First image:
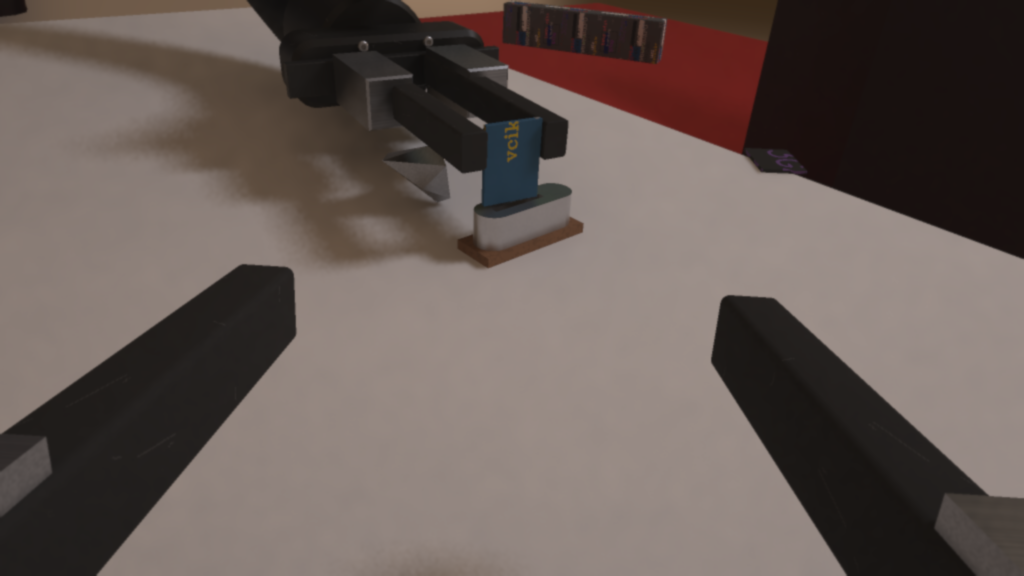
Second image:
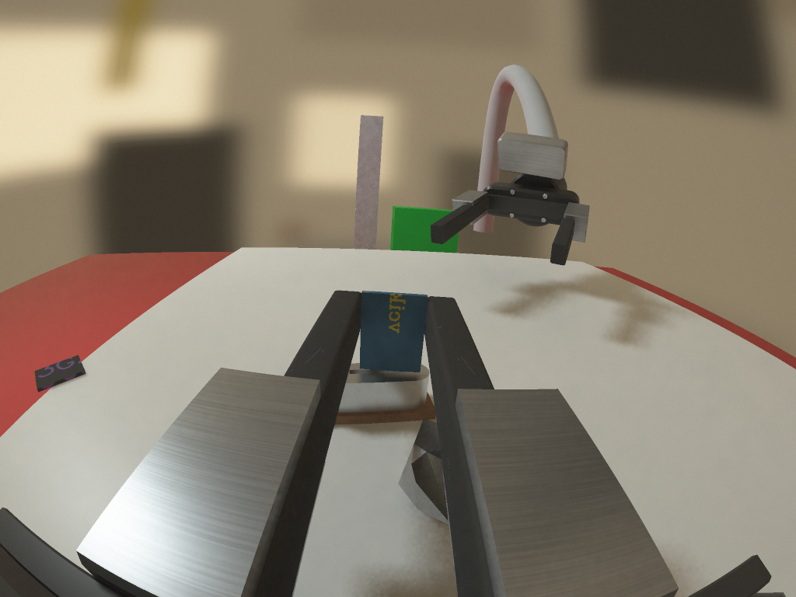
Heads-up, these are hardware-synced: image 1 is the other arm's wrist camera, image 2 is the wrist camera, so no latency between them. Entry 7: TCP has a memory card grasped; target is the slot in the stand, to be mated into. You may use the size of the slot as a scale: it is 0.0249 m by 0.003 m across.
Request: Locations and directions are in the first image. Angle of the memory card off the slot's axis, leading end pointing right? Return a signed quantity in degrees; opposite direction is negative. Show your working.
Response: Leading end at (509, 200)
30 mm back along its center line: (513, 126)
If it were straight, that would be at (513, 126)
The difference has a component of 0.0 px left
At about 2.7 px/mm, that's 0.0 / 2.7 = 0.0 mm
Its back end leans asin(0.0 / 30) = 0° that way
So: 0
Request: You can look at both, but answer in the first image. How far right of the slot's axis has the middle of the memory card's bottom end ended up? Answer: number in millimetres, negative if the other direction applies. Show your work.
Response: Leading end at (509, 200), slot at (518, 202)
Gap along the axis ≈ 1.3 mm
Pushed straight in, it lands at (509, 203)
Its miss has a component of 8.9 px left
Scale that way ≈ 2.53 px/mm
Offset = 8.9 / 2.53 = 3.5 mm
So: -3.5
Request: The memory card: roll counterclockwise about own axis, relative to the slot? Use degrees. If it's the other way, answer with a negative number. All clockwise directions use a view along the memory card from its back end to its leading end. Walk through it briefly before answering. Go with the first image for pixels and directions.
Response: Across its leading end, its midline runs from (482, 205) to (535, 195)
Matched to the slot, that would run from (485, 208) to (532, 193)
So it's rolled about 11° clockwise
So: -11
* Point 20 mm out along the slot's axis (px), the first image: (521, 154)
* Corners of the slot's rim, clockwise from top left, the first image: (491, 209), (539, 193), (544, 196), (496, 211)
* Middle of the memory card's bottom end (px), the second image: (389, 369)
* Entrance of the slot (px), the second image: (380, 371)
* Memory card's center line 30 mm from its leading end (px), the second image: (394, 298)
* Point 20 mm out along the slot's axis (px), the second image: (382, 325)
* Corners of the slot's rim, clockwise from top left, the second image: (349, 369), (410, 368), (411, 371), (349, 373)
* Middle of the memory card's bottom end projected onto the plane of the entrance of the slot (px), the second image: (389, 372)
